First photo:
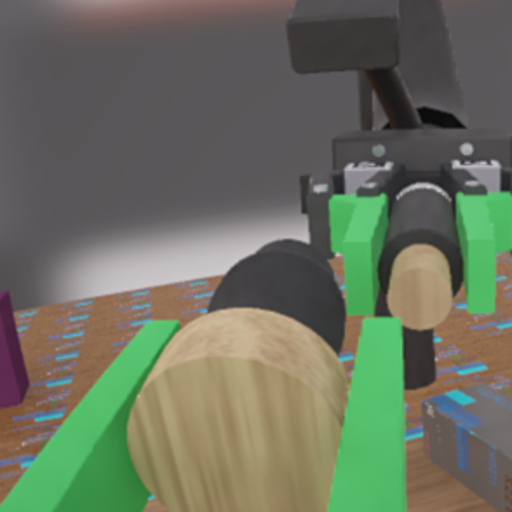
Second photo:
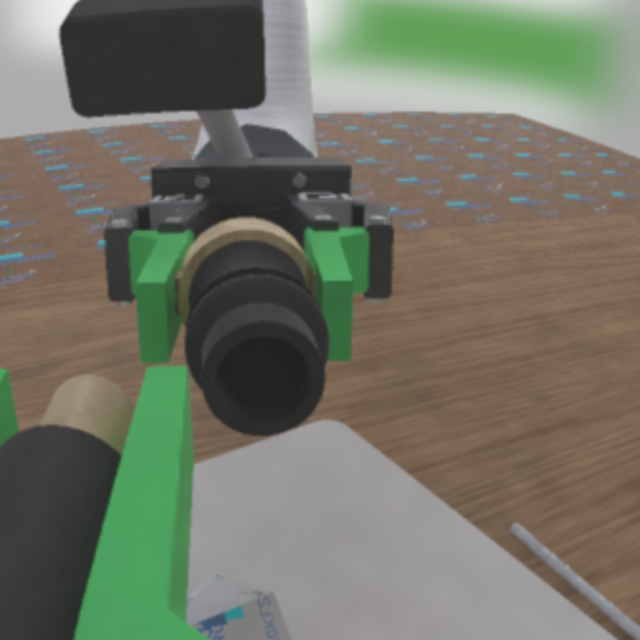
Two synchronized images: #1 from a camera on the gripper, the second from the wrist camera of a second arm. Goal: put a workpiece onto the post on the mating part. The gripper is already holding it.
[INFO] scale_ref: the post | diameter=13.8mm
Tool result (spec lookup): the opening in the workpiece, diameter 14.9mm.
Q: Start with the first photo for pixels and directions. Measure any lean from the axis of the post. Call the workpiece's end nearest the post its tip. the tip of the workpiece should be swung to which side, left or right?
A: right
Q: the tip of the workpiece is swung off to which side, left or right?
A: left
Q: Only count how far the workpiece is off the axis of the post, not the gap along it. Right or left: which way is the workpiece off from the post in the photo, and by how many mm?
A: Left, 27.5 mm
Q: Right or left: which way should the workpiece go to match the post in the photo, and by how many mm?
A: Right, 27.5 mm
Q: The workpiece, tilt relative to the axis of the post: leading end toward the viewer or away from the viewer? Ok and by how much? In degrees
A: 3° toward
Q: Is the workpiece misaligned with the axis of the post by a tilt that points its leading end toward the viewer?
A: Yes
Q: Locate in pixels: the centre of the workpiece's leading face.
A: (289, 282)
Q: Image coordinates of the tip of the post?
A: (419, 299)
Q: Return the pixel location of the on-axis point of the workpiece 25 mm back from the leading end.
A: (272, 335)
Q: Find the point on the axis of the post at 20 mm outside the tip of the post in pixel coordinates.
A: (418, 334)
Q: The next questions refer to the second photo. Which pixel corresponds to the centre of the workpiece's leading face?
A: (263, 381)
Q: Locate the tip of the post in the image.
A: (92, 413)
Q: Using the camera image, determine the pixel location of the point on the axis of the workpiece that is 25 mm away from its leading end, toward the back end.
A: (254, 330)
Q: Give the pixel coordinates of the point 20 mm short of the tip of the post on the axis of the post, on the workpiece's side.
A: (113, 358)
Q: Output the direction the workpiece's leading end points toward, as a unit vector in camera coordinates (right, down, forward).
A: [0.05, 0.38, -0.93]
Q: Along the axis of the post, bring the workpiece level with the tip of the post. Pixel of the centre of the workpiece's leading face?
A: (263, 384)
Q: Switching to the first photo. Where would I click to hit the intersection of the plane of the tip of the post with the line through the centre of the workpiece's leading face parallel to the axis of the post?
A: (290, 280)
